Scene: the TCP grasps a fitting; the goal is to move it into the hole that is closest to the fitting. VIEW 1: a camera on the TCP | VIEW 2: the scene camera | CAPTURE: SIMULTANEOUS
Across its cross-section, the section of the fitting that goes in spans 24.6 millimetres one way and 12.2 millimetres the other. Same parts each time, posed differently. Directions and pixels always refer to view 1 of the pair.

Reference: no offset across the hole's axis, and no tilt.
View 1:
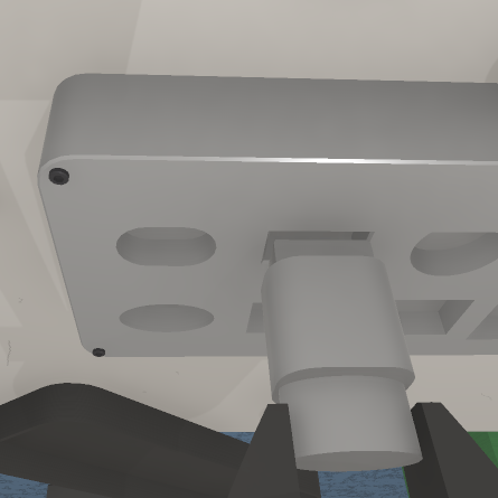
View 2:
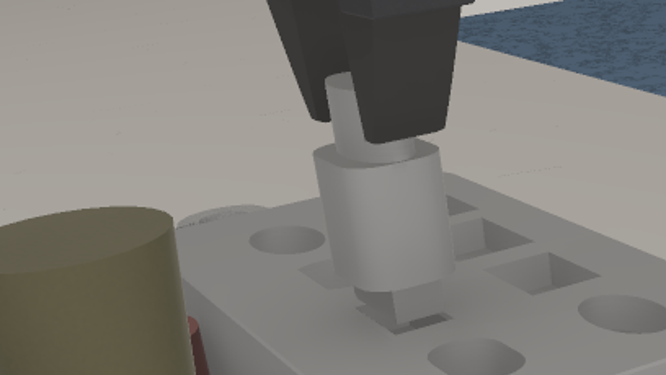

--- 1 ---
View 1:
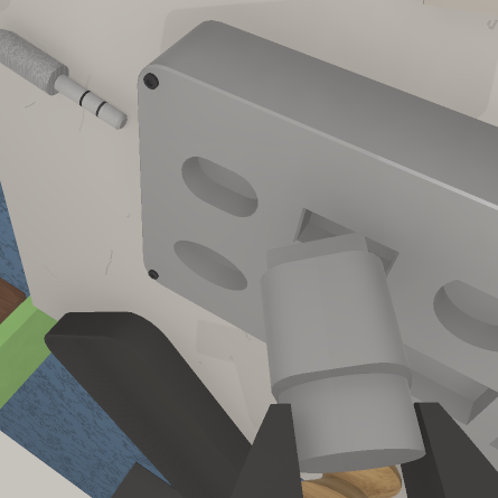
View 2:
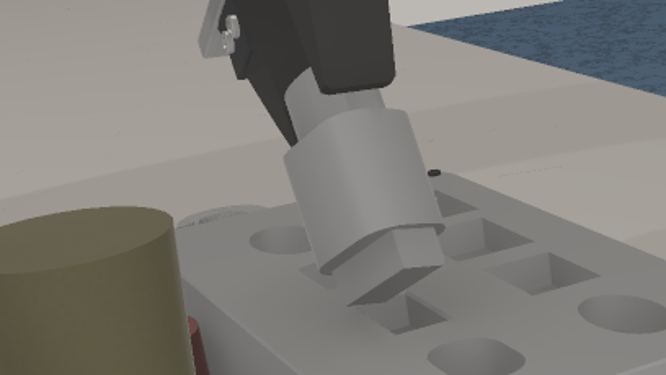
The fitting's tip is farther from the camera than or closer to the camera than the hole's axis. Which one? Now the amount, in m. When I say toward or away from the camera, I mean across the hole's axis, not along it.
0.0019 m closer
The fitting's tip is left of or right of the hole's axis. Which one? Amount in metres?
0.0050 m left
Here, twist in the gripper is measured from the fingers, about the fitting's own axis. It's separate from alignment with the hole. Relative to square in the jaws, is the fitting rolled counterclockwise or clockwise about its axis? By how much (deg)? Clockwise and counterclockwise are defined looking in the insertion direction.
20 degrees counterclockwise
